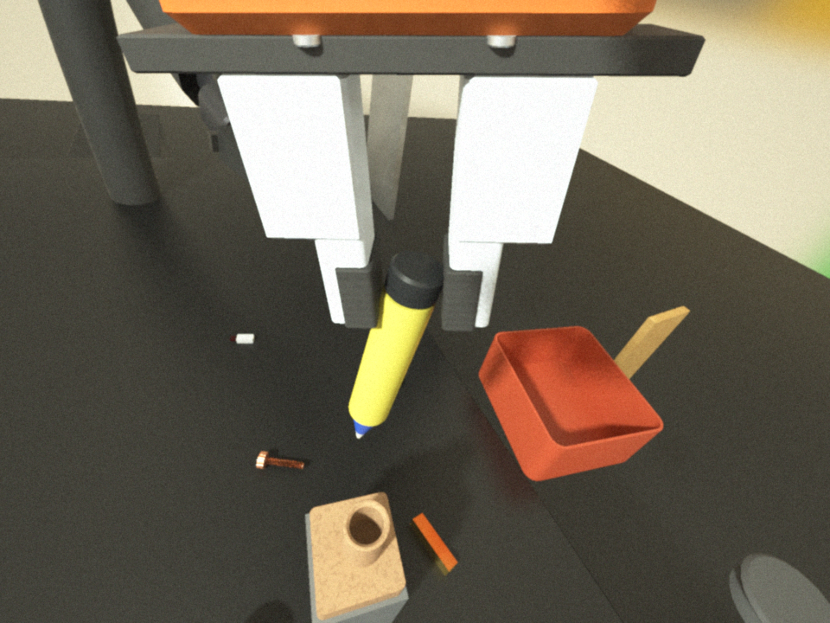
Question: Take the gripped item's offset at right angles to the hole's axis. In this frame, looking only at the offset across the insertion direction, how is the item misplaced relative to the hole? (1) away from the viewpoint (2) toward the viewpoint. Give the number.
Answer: 1
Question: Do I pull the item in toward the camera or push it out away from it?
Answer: Pull it in toward the camera, 22.7 mm.
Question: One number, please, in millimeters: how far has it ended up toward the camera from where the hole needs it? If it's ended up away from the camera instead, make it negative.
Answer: -22.7 mm
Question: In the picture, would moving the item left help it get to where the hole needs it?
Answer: No
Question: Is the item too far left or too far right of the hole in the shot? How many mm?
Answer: Left, 11.3 mm
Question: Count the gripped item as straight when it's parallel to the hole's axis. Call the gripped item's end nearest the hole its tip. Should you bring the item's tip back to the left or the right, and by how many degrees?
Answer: The right, 6.5°
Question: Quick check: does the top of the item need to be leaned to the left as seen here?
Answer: Yes.
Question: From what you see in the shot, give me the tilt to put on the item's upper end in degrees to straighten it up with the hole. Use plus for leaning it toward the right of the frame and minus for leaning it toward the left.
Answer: -6.5°
